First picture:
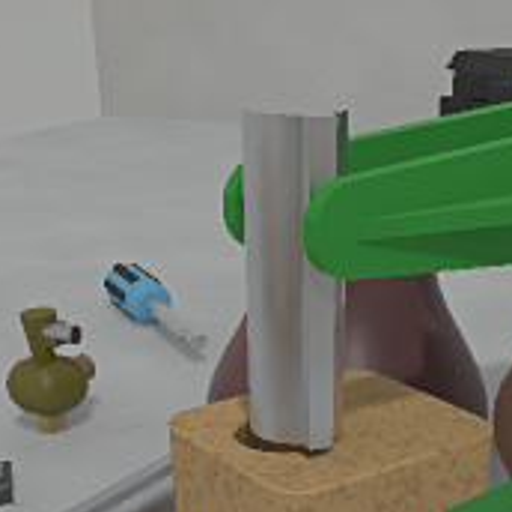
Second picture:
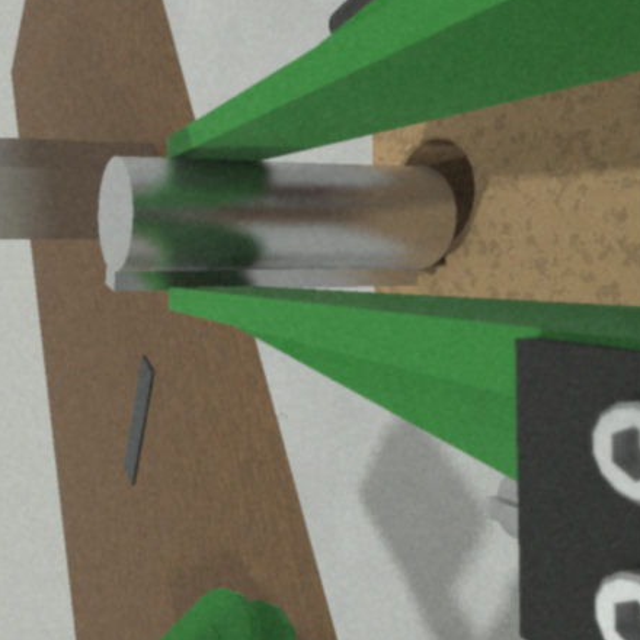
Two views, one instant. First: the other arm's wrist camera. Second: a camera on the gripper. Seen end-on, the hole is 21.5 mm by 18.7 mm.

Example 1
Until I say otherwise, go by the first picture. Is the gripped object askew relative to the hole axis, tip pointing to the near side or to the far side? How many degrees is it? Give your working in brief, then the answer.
If it were straight, the gripped object would be seen about 68° from end-on
It's seen about 68° from end-on
Its tail end leans 68 - 68 = 0°
So: 0°
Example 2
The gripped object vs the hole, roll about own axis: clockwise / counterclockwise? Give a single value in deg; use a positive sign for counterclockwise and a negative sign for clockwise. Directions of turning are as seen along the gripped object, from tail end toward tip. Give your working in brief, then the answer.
Across its tip, its midline runs from [253, 432] to [337, 419]
Matched to the hole, that would run from [259, 436] to [332, 415]
So it's rolled about 14° clockwise
So: -14
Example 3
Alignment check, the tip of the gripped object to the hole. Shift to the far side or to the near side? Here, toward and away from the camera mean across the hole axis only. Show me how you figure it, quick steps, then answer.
The first picture: tip at [296, 425], hole at [283, 432]
The second picture: tip at [418, 217], hole at [430, 193]
Let g be the gap along the axis, d the offset away from the first picture's camera, and s the offset to the right in the first picture
s ≈ 2.6 mm
In the first picture it looks 1.2 mm out along the axis: 0.92 g + 0.38 d = 1.2
In the second picture it looks 4.2 mm across the axis (down is positive): -0.87 d + 0.49 s = 4.2
Solving: g = 2.7 mm, d = -3.4 mm
So: far side
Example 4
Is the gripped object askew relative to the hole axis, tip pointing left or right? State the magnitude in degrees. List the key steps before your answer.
Tip at [296, 425]
50 mm back along its center line: [294, 137]
If it were straight, that would be at [294, 137]
The difference has a component of 0.3 px right
At about 6.09 px/mm, that's 0.3 / 6.09 = 0.0 mm
Its tail end leans asin(0.0 / 50) = 0° that way
So: 0°
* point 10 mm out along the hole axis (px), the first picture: [282, 382]
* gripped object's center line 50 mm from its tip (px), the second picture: [141, 214]
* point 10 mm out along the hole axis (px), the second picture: [380, 191]
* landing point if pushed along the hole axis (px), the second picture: [431, 217]
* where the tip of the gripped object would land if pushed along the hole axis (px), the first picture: [296, 439]
